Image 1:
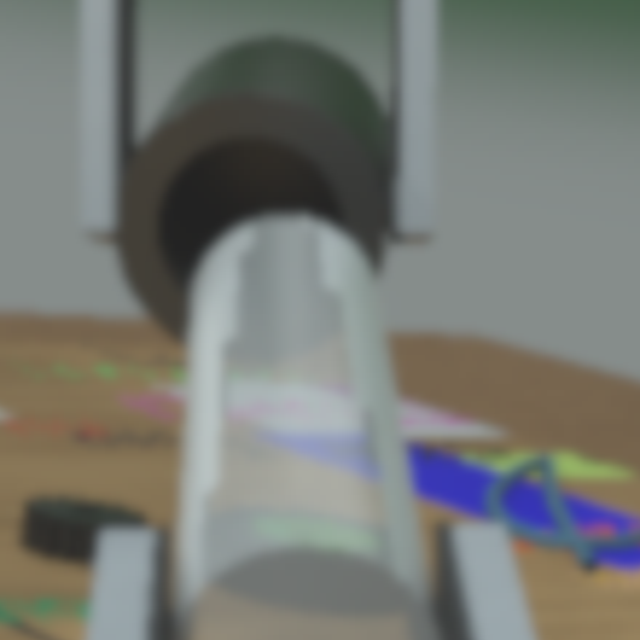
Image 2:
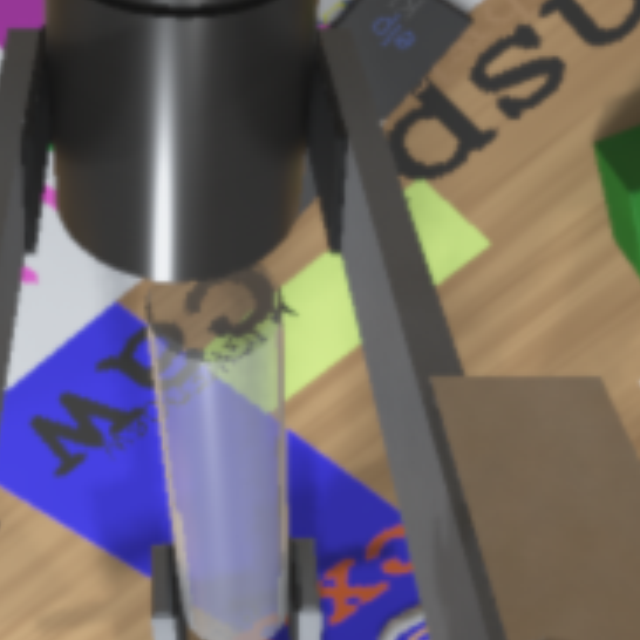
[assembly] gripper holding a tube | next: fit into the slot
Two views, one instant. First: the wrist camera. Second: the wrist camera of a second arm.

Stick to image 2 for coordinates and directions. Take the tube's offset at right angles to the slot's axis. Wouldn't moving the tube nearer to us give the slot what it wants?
Yes
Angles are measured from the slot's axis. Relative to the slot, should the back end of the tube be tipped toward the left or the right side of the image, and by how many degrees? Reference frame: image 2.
Toward the left side, 4 degrees
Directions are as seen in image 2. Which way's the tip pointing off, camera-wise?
Toward the camera.
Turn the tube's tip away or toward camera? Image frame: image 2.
away
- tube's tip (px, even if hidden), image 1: (285, 305)
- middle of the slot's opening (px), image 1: (249, 230)
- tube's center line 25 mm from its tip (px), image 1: (289, 377)
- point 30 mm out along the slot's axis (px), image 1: (230, 286)
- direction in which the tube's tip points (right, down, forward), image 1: [0.00, -0.42, 0.91]
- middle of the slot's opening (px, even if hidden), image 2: (177, 193)
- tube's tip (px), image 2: (213, 300)
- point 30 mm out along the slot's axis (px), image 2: (174, 334)
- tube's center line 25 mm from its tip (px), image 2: (220, 394)
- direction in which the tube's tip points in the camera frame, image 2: [-0.08, -0.73, -0.68]
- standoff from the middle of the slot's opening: 26 mm
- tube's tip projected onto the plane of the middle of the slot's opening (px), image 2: (218, 177)
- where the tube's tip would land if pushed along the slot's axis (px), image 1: (297, 255)
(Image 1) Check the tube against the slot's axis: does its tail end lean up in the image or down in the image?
down
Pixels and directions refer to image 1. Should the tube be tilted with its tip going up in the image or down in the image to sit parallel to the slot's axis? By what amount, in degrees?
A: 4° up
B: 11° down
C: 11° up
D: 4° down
D
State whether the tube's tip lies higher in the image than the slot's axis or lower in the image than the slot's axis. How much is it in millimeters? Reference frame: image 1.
3 mm lower
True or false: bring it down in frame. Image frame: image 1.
False
